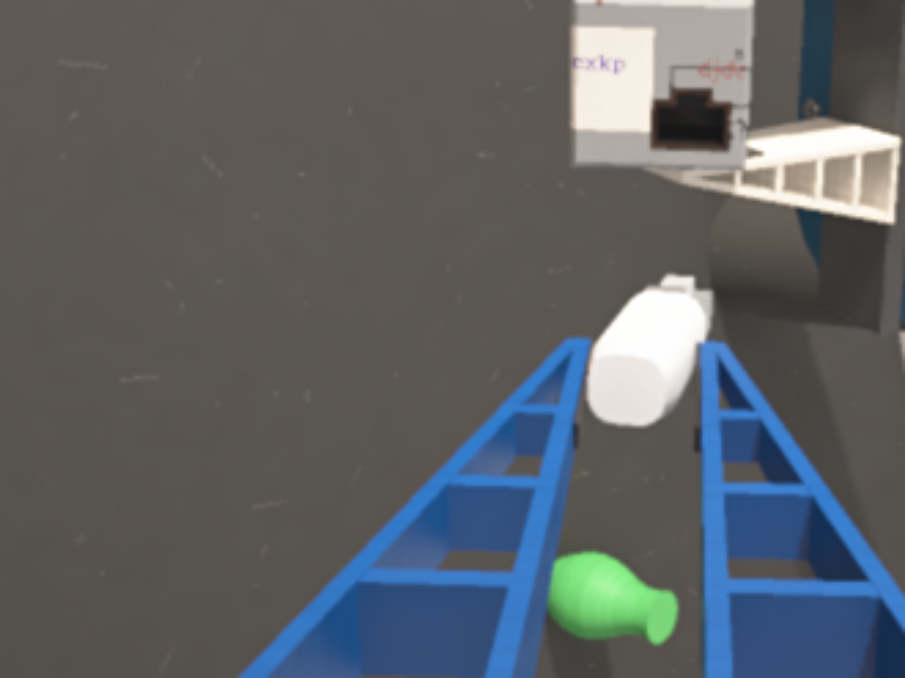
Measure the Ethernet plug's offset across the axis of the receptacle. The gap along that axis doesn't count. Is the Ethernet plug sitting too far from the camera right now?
Yes
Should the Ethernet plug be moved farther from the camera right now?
No
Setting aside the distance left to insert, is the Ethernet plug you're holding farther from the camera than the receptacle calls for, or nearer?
Farther
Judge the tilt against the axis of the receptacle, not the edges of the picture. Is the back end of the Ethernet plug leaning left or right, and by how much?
Left, 9°
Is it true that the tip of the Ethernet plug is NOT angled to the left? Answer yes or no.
yes
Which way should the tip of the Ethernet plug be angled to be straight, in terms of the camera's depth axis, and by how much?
Toward the camera, 7°
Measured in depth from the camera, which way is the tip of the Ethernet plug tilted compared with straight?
Away from the camera
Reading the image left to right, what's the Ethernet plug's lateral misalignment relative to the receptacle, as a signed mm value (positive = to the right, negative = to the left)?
-1.1 mm
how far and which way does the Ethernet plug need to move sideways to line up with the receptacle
1.1 mm right
